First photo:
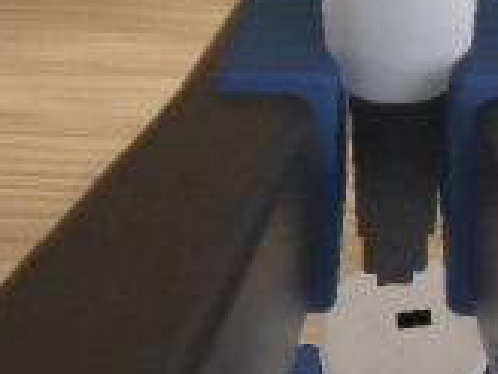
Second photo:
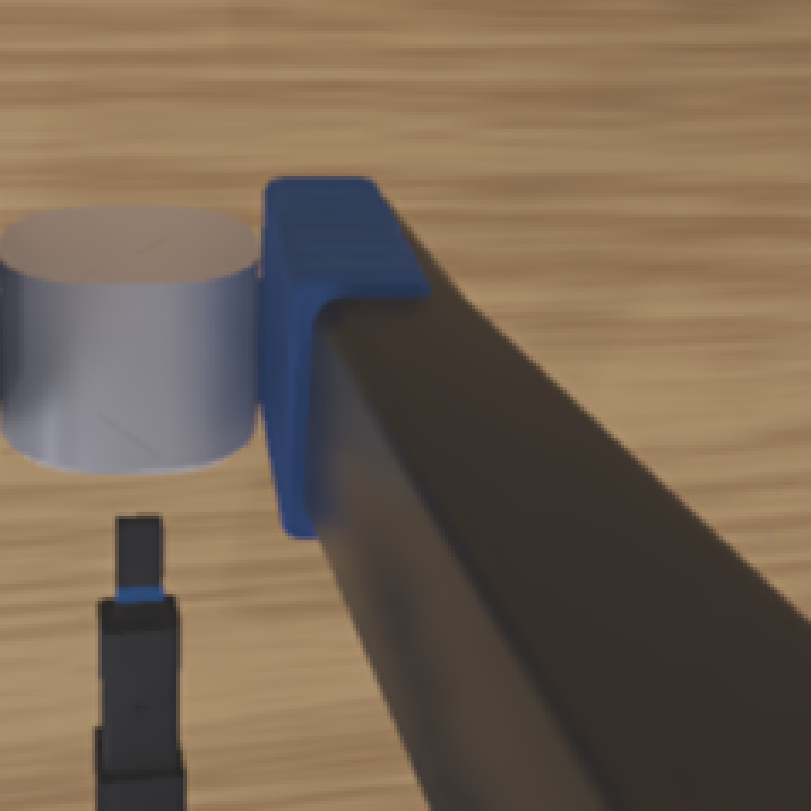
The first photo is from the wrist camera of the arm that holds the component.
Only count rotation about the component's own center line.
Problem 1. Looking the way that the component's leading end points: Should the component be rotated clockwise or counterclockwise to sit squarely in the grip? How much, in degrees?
2 degrees clockwise
